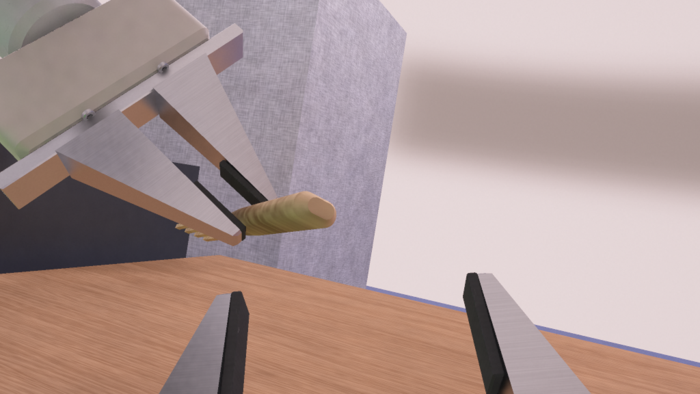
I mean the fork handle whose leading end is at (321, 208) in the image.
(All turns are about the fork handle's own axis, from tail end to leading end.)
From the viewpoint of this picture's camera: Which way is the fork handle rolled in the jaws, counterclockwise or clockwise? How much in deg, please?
counterclockwise, 26°
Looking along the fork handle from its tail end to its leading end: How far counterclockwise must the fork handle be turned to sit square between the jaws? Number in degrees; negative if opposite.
+26
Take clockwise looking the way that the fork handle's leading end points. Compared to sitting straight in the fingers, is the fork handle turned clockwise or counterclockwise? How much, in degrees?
clockwise, 26°
